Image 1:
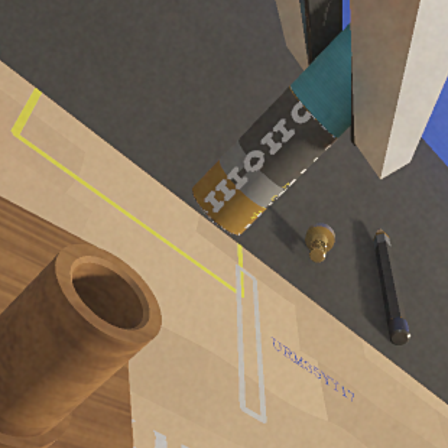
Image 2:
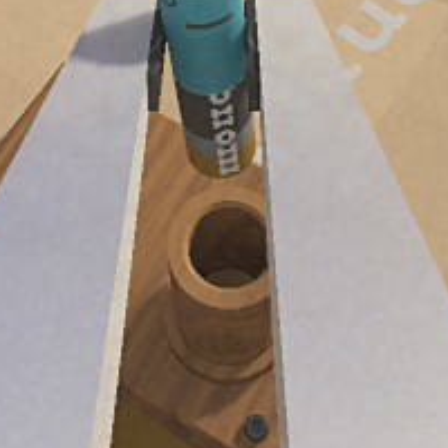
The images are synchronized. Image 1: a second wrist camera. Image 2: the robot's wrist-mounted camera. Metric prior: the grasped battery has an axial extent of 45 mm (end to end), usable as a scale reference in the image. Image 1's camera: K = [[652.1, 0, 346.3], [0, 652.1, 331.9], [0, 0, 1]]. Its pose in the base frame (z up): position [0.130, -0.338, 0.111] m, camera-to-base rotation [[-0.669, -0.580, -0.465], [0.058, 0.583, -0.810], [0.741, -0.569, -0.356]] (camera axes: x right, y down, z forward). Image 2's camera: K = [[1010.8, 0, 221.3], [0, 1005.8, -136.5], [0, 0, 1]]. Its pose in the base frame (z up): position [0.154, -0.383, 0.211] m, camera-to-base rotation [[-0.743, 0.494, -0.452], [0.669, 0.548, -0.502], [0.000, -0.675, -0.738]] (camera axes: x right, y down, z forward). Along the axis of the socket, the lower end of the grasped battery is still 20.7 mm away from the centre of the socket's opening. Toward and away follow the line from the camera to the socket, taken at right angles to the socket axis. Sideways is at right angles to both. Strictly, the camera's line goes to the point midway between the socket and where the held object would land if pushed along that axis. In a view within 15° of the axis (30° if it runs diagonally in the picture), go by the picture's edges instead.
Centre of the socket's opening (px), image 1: (111, 292)
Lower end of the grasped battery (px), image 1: (216, 211)
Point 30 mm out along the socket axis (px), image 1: (236, 172)
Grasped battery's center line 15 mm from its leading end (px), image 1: (280, 146)
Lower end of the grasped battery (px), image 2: (221, 148)
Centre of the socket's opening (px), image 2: (229, 245)
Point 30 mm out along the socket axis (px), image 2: (230, 160)
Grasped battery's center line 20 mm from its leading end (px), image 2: (211, 71)
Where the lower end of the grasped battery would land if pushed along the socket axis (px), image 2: (221, 206)
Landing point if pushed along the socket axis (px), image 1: (136, 287)

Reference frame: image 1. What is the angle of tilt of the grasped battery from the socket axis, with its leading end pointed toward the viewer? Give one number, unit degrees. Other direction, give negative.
5.4

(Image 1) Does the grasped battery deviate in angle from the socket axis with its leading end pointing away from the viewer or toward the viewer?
Toward

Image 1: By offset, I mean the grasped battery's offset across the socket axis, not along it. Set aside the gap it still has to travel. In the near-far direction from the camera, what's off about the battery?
It's too far from the camera.

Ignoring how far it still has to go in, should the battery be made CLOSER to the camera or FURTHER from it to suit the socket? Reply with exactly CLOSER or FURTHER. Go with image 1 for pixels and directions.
CLOSER

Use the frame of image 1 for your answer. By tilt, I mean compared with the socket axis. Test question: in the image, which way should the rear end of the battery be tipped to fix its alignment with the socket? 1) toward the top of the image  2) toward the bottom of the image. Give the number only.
2

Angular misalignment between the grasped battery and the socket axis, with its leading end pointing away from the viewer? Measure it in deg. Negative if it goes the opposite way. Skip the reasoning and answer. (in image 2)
-3.8

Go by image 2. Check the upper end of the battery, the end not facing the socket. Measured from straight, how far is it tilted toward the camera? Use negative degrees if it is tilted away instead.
-3.8°
